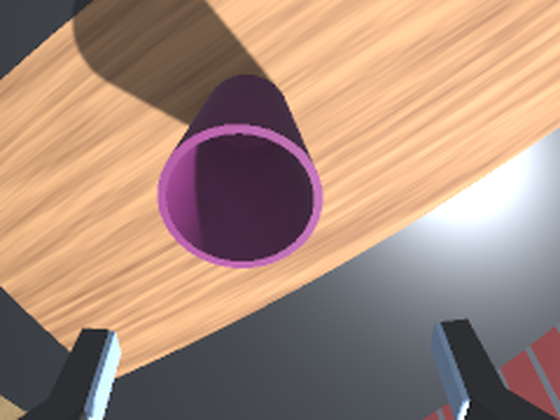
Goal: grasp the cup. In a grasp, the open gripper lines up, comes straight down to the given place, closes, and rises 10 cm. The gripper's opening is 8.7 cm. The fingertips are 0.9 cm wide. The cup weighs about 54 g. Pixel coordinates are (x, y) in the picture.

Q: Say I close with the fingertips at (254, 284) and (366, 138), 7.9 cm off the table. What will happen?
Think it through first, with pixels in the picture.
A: Way in: clear.
The fingers overlap it by 1.6 cm from their tips.
They meet a corner or a slope.
That's too steep for friction to hold.
Answer: It slips out as the fingers close.
